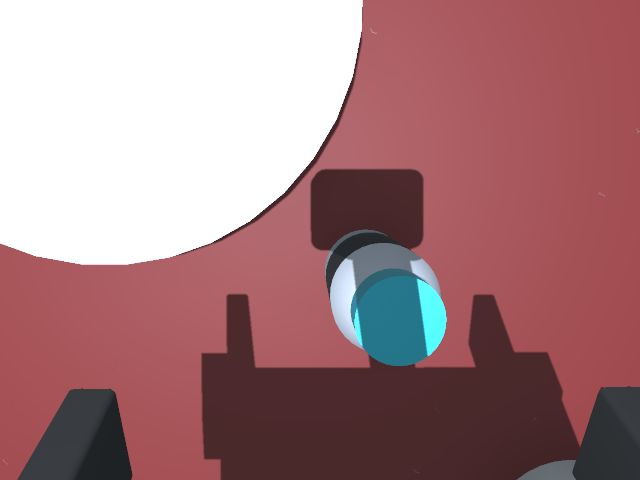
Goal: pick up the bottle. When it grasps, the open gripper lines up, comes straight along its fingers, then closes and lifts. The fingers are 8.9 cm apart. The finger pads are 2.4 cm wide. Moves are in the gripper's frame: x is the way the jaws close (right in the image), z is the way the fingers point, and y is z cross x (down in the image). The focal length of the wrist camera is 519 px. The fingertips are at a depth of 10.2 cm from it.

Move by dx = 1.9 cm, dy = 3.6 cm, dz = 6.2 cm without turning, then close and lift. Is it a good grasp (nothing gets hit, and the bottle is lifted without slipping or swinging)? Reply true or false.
false

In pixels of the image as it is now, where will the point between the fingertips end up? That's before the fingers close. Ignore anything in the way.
[392, 364]
